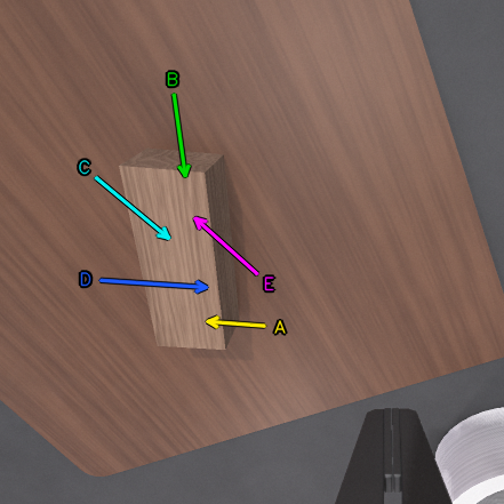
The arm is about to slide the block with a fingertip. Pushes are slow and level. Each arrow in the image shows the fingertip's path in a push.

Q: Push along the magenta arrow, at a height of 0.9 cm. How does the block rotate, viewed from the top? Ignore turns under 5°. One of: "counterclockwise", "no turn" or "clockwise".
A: counterclockwise
